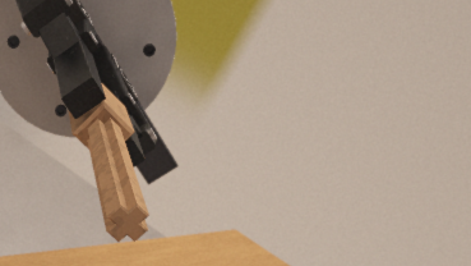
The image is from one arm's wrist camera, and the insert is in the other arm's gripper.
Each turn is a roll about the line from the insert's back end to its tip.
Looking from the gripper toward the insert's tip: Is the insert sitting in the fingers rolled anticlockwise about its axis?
no
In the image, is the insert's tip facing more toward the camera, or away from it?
toward
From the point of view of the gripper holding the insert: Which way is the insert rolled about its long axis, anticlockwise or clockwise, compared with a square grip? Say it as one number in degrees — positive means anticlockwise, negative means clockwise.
-12
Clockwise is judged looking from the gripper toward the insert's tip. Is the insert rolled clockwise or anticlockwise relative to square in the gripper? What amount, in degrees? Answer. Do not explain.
clockwise, 12°
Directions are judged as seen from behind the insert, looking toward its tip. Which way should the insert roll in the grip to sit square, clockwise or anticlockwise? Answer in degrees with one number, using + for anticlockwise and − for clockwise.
12
